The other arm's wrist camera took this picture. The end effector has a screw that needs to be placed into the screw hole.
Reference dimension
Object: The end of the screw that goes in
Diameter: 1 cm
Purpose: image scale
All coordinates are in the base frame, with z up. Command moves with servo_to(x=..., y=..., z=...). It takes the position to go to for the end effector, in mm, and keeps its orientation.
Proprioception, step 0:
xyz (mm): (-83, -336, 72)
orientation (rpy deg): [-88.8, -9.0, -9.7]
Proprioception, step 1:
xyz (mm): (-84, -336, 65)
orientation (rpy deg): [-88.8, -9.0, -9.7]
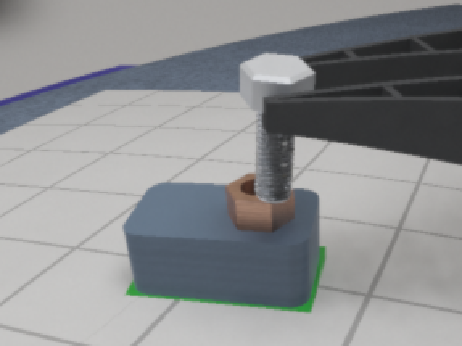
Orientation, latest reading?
[-88.8, -9.0, -9.7]

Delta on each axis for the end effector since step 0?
(-1, 0, -7)
